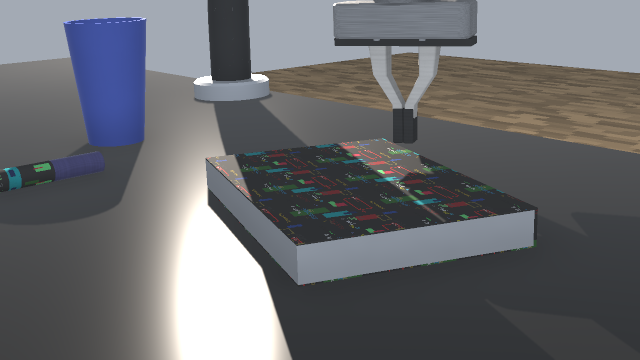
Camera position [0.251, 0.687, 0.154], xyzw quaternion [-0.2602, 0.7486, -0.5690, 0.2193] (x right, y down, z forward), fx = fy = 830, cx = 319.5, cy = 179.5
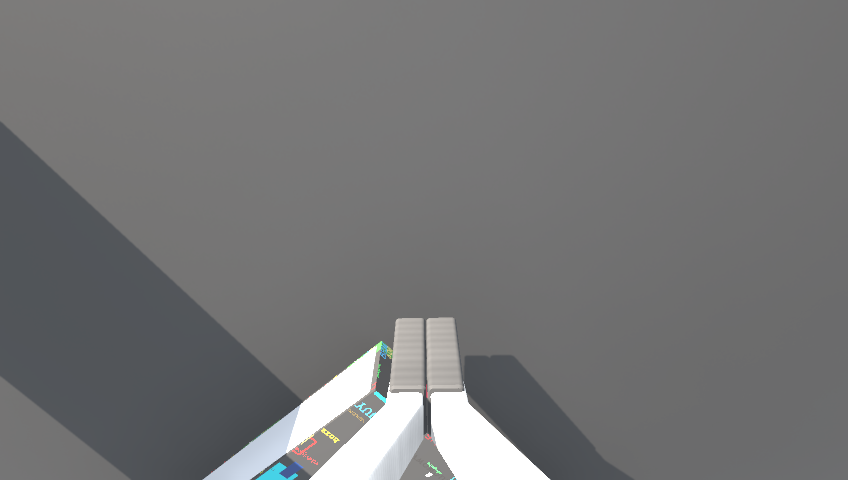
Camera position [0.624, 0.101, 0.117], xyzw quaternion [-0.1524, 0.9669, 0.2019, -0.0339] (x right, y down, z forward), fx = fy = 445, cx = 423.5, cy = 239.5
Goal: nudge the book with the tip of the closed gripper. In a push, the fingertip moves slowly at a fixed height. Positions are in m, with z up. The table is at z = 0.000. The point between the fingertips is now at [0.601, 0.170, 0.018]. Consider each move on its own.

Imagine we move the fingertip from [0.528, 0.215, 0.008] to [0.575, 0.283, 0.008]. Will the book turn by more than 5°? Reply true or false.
true

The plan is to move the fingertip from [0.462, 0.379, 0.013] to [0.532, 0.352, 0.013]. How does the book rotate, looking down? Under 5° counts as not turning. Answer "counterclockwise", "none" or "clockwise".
clockwise

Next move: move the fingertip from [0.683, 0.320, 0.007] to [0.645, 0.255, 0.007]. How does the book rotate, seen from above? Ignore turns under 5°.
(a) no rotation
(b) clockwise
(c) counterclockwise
b

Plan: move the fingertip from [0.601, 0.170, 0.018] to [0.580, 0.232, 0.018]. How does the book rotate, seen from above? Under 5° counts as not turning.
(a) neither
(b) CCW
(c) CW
b

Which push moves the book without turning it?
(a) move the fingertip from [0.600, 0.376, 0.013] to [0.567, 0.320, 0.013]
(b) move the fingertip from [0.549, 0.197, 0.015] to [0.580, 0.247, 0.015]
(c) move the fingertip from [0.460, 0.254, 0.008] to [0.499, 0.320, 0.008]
(a)

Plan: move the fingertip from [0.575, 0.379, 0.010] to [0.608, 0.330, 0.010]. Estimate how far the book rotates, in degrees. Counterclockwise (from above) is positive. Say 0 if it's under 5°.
-13

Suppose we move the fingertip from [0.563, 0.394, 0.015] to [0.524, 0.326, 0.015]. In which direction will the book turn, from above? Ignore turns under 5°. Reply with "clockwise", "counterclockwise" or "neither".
counterclockwise

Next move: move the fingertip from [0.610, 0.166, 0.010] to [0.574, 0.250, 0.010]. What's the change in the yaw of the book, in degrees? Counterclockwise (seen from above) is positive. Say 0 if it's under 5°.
17

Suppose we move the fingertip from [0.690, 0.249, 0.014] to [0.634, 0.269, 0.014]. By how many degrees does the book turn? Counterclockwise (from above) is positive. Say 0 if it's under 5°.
0

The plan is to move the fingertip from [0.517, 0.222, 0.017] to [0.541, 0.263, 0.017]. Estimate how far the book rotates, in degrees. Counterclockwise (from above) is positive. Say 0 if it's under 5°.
0
